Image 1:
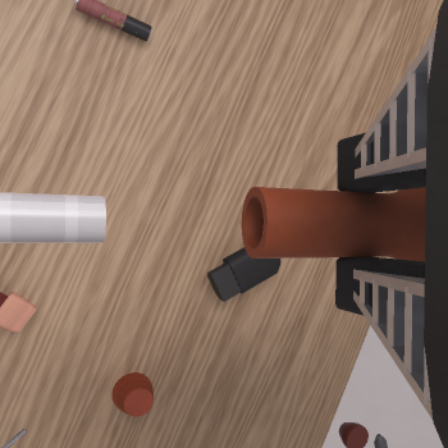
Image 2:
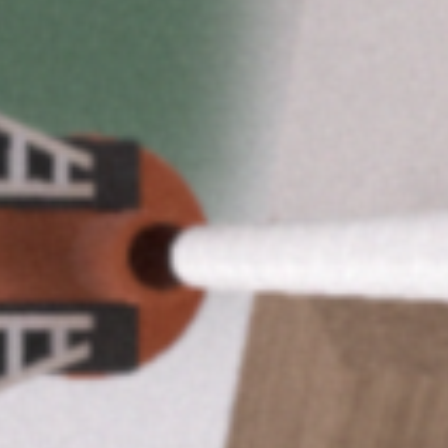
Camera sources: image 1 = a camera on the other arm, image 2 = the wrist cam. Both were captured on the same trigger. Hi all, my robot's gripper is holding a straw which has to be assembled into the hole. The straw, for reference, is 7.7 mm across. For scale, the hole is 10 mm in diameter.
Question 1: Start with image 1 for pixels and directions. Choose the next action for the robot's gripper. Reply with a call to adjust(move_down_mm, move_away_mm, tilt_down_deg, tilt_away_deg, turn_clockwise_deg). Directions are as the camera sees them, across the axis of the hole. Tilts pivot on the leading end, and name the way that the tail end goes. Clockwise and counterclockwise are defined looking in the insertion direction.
adjust(0.0, 0.8, 0, 0, 0)
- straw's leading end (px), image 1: [103, 219]
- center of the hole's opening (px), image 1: [253, 222]
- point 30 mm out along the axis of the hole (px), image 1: [81, 219]
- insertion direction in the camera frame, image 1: [0.89, 0.01, 0.46]
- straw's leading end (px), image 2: [203, 256]
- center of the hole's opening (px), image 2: [162, 256]
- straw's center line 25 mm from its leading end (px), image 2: [256, 255]
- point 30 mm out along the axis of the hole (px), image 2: [215, 256]
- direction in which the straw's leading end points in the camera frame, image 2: [-0.45, 0.00, 0.89]
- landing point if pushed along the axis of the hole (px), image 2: [156, 256]
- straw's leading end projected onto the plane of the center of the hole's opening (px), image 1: [255, 222]
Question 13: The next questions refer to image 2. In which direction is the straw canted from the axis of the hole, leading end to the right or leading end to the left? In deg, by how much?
0°
